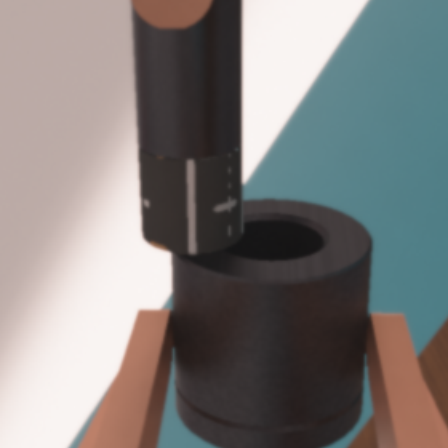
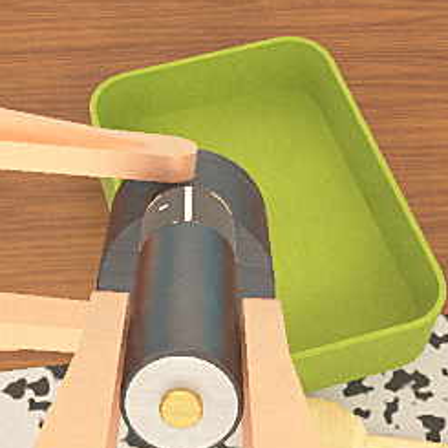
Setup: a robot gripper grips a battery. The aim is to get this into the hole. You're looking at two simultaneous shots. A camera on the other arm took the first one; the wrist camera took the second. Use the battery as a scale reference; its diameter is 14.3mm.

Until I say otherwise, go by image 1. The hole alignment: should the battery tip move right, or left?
right
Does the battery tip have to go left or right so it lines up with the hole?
right
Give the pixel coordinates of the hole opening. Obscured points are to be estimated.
(270, 235)
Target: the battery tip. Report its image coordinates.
(192, 234)
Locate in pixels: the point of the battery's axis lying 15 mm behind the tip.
(189, 132)
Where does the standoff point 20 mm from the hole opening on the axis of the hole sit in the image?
(272, 98)
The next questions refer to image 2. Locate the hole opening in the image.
(185, 291)
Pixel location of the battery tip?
(188, 228)
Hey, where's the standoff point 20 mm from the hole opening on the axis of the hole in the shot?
(183, 354)
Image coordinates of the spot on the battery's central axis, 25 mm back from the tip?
(185, 303)
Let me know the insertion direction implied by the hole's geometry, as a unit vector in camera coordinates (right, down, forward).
[0.08, -0.38, 0.92]
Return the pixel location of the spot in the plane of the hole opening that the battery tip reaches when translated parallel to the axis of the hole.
(188, 227)
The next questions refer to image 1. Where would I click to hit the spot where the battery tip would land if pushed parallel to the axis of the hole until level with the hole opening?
(192, 236)
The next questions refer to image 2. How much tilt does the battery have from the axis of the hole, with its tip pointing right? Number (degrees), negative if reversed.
0
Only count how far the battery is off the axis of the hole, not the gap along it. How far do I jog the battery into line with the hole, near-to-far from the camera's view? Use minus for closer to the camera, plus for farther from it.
+11 mm
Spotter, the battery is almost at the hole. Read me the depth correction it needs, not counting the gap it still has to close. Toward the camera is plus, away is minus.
-11 mm
